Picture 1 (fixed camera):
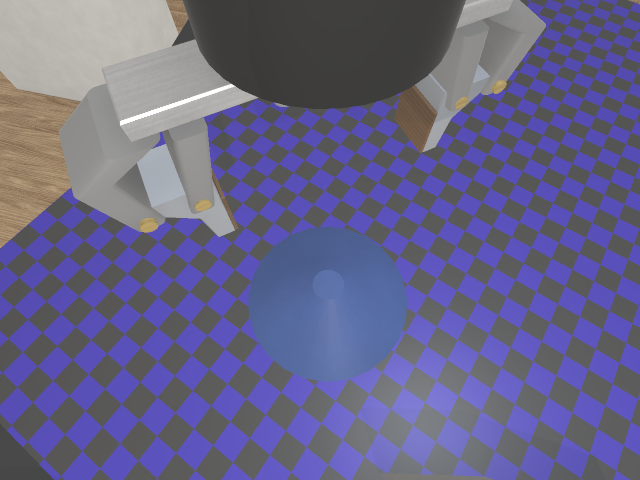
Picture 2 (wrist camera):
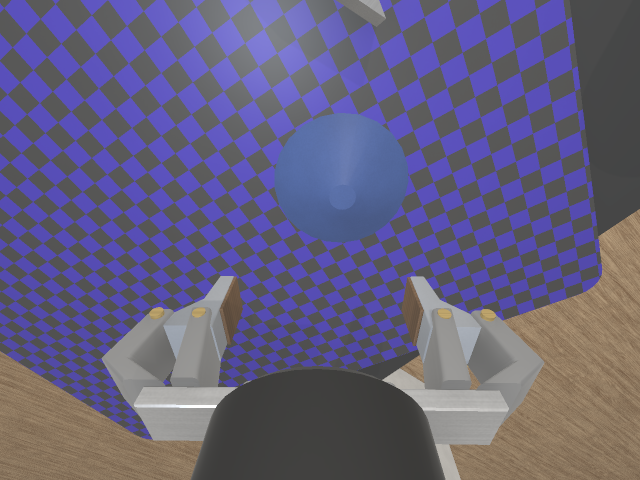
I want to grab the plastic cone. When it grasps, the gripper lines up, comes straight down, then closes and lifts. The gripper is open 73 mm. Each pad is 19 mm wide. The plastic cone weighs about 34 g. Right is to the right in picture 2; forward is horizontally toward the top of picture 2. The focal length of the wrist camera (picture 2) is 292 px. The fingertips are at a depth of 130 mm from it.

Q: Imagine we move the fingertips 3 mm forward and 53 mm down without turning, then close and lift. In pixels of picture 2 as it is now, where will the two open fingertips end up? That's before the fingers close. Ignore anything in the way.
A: (262, 232) and (384, 232)

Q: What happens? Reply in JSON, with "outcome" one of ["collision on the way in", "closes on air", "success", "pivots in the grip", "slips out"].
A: {"outcome": "slips out"}
